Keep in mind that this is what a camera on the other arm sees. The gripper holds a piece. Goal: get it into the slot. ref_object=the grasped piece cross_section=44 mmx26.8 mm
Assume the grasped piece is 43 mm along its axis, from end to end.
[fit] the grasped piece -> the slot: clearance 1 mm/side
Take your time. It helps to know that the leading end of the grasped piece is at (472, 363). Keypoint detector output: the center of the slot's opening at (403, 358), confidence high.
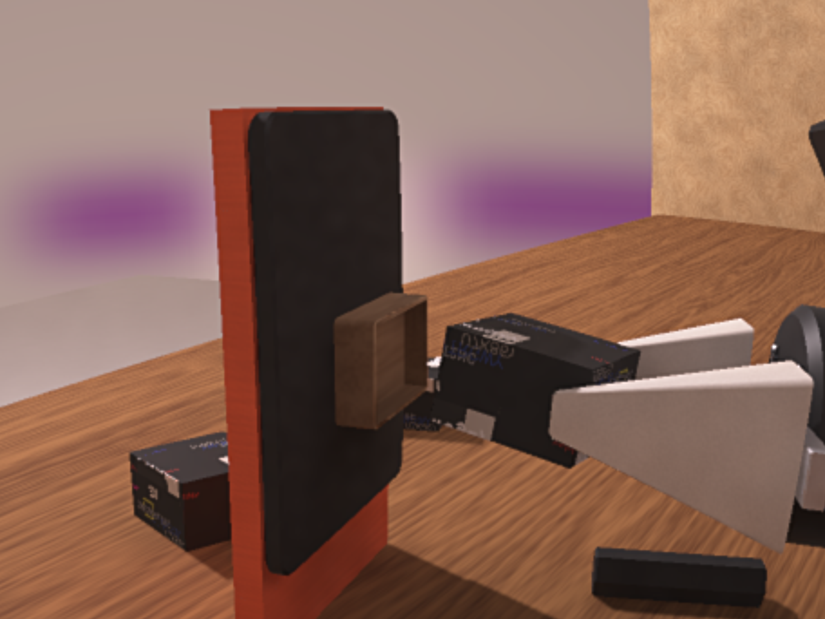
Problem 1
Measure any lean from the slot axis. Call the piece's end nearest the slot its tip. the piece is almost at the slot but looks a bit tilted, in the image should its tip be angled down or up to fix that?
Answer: its tip should be angled down.

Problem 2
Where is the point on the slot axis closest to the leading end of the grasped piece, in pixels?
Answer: (477, 366)

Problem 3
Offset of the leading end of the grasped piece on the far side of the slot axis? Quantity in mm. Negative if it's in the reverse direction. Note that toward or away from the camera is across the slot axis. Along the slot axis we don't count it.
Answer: -6.1

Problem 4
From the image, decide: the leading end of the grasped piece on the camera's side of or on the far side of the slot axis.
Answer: Camera's side

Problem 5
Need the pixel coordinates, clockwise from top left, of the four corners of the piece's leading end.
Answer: (446, 325), (510, 312), (494, 396), (429, 420)

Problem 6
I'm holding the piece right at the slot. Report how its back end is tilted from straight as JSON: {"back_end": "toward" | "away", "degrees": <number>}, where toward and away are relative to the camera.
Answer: {"back_end": "toward", "degrees": 8.5}

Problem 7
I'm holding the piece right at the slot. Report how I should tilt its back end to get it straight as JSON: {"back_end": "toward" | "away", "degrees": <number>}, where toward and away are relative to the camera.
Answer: {"back_end": "away", "degrees": 8.5}

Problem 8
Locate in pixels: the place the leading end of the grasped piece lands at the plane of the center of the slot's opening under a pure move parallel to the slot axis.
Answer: (397, 356)

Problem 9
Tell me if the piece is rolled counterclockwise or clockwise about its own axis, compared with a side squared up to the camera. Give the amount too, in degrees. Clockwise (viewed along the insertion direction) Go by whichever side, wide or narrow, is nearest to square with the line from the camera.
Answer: Counterclockwise, 14.1°

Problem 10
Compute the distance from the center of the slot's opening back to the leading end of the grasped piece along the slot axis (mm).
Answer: 23.4 mm

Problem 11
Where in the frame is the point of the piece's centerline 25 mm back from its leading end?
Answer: (550, 387)

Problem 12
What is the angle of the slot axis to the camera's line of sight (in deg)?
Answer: 71.3°

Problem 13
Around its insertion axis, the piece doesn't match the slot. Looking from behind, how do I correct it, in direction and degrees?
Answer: Counter-clockwise by 3.8°

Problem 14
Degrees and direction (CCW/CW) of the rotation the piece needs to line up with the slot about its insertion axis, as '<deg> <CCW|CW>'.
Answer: 3.8 CCW

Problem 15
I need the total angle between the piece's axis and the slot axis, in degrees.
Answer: 13.5°
